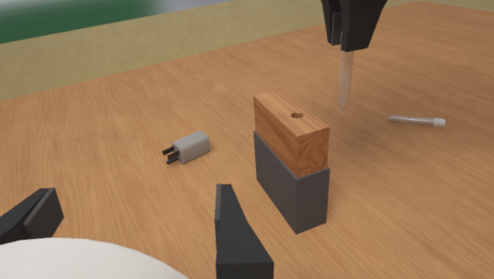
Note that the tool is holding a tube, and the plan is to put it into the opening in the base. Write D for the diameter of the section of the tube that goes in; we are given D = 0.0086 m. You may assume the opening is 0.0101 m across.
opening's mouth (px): x=297, y=115
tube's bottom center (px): x=342, y=111
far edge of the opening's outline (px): x=297, y=112
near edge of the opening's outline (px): x=296, y=118
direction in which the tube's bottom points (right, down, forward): [0.08, 0.87, 0.49]
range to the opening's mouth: 29.2 cm
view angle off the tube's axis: 62°
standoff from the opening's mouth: 0.0072 m
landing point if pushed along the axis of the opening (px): x=342, y=119
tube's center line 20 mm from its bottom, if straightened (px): x=344, y=88
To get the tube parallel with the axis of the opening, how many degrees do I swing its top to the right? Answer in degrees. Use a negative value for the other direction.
0
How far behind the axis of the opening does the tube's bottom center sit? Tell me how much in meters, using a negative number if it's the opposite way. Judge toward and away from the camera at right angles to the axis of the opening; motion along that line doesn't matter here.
-0.0038
